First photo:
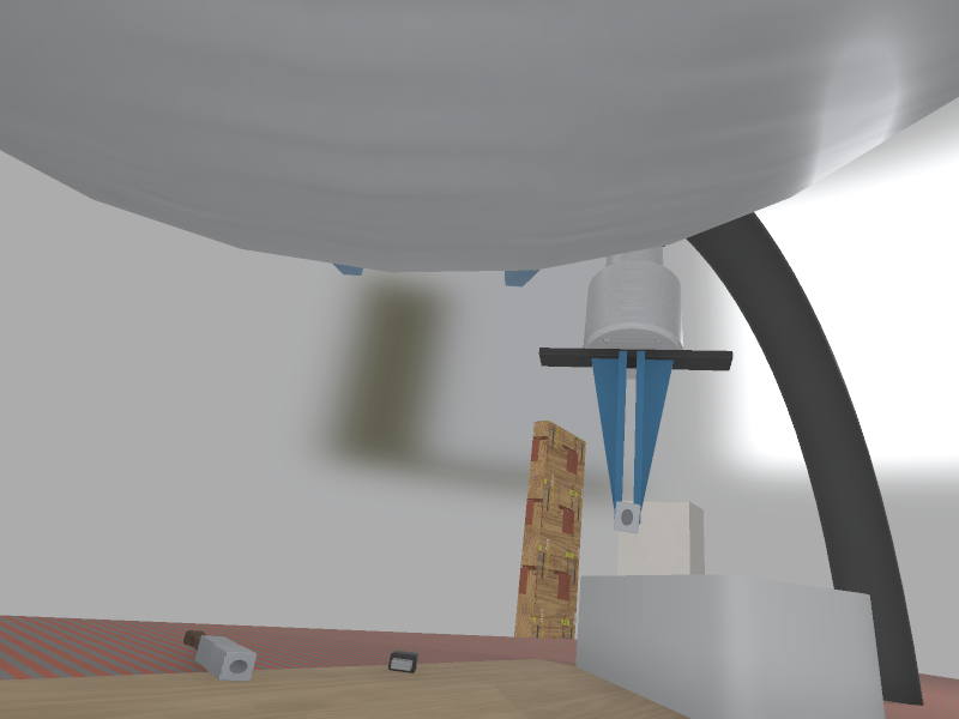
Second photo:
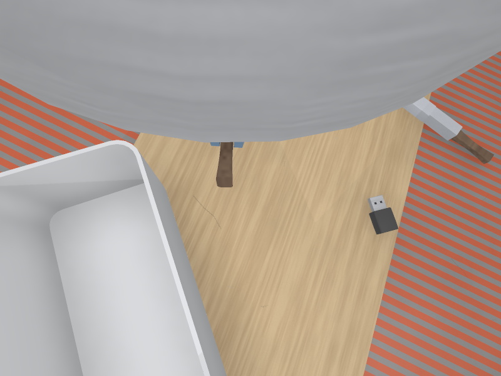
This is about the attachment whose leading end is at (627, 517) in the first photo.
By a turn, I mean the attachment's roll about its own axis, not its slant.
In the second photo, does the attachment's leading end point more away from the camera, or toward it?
Away

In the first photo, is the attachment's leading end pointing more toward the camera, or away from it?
Toward
